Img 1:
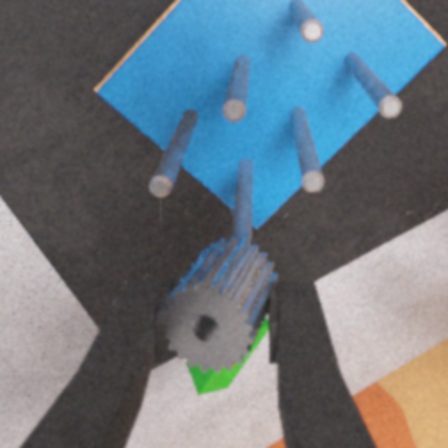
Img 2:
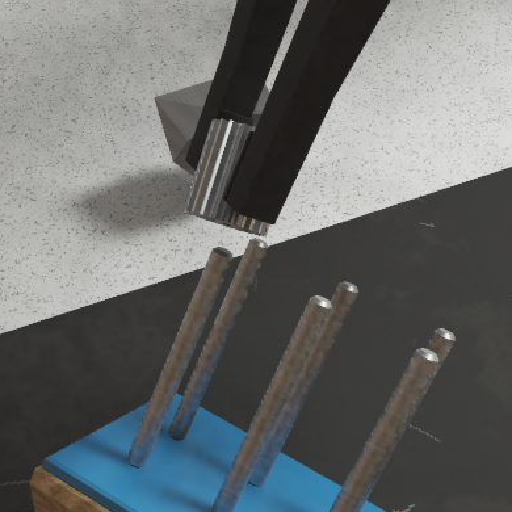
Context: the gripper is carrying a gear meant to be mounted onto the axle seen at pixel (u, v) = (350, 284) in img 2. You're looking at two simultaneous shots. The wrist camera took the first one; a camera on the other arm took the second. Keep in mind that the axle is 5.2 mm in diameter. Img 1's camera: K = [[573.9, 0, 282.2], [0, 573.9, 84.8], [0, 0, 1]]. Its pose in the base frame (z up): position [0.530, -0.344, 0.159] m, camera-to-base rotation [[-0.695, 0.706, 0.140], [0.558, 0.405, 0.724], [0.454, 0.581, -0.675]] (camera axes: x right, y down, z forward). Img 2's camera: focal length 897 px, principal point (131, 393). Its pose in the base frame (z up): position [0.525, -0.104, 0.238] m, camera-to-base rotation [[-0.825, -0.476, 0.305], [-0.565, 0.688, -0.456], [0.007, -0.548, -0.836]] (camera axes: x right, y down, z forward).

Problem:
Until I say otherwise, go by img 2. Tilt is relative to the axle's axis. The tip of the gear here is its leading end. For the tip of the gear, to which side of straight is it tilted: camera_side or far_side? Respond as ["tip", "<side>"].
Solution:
["tip", "camera_side"]
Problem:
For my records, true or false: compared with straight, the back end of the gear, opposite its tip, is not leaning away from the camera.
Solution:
False
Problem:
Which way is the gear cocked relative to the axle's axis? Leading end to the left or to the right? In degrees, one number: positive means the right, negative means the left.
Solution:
5.6
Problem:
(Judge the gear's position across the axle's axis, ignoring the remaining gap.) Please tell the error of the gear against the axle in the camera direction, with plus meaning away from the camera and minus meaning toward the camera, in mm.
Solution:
-19.7 mm
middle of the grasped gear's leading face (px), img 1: (237, 276)
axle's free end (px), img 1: (234, 112)
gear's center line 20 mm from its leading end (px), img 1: (206, 326)
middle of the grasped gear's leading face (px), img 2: (224, 223)
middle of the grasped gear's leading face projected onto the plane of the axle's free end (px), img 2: (215, 246)
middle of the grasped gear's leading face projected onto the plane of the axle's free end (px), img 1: (238, 263)
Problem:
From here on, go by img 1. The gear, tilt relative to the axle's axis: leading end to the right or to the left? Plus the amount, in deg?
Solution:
right, 15.5 degrees
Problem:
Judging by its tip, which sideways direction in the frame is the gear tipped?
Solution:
Right
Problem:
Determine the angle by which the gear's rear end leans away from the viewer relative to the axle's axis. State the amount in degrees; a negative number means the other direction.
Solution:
-0.7
